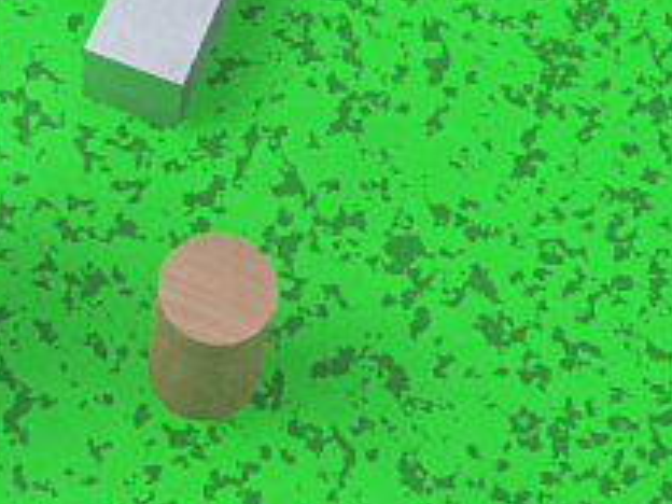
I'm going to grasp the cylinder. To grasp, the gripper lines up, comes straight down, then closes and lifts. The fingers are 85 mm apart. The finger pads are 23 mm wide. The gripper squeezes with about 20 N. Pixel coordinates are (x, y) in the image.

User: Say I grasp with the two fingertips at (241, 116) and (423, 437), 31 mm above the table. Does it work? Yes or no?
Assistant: No
